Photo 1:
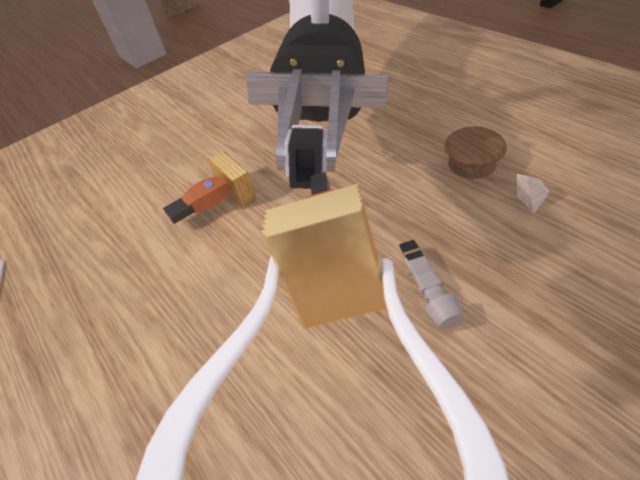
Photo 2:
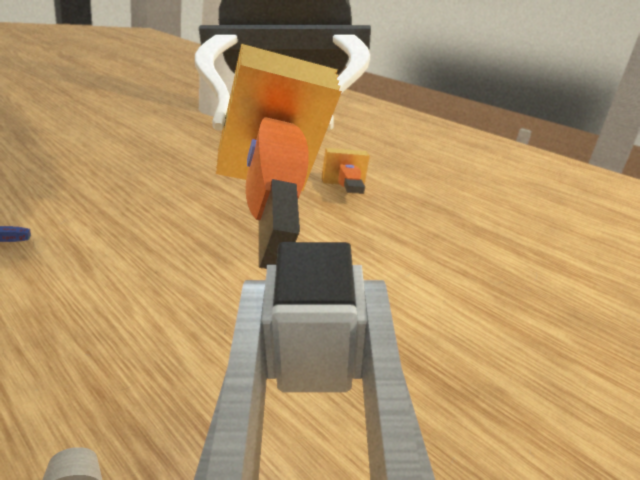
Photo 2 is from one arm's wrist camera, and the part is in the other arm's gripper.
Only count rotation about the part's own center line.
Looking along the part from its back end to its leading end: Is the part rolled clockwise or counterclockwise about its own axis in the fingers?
Counterclockwise
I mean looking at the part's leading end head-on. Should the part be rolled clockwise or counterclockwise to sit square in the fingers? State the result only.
Counterclockwise
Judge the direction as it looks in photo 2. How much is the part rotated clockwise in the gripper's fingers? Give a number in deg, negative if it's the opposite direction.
+18
